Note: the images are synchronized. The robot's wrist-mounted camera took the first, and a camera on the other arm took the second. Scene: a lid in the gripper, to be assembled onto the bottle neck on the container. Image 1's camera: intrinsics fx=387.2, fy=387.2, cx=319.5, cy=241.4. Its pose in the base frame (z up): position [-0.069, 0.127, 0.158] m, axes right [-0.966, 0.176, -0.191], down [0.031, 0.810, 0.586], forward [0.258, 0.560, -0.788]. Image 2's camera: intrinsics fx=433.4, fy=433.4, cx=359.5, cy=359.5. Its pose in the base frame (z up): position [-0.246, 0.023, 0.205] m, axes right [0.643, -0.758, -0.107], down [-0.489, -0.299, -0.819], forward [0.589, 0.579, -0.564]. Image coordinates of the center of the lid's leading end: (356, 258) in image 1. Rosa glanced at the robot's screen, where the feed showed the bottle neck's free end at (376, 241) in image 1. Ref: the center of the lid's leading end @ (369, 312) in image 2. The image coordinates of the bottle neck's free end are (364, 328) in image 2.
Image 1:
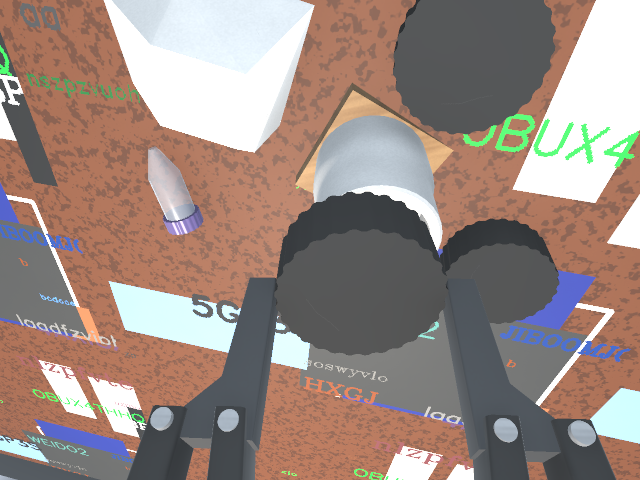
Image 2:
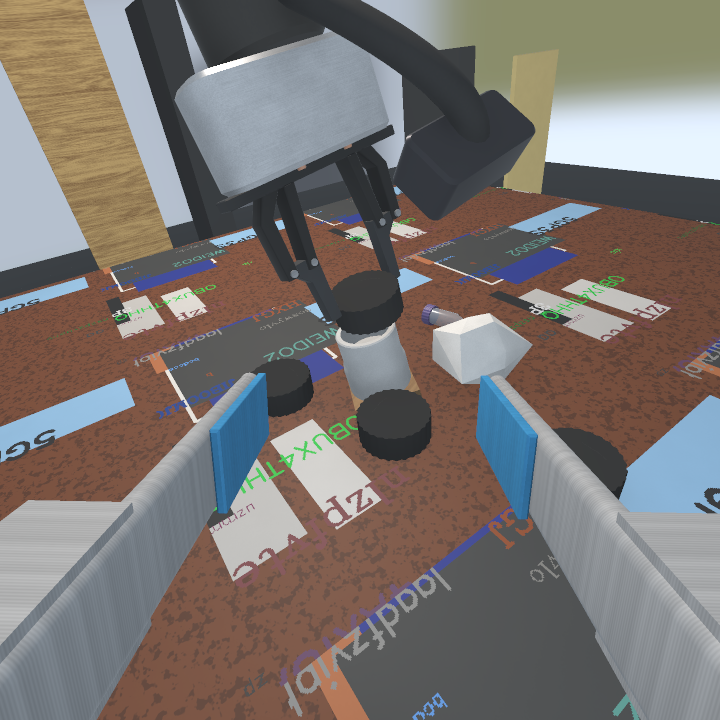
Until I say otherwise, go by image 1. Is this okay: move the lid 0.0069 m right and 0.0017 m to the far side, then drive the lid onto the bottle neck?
Not yet. Tilt the lid's tail end 3° left and 5° to the far side, pivoting on its leading end. Then make that move, and push it straight on.
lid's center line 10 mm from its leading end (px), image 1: (358, 279)
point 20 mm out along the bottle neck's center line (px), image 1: (380, 284)
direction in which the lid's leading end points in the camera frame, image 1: [0.01, -0.59, 0.81]
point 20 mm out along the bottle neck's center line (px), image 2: (357, 304)
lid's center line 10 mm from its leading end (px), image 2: (366, 300)
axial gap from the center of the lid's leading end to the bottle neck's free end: 0.0097 m
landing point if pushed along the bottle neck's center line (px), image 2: (372, 324)
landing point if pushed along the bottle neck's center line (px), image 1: (355, 238)
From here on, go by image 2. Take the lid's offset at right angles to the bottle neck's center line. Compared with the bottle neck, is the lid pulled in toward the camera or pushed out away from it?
Pushed out
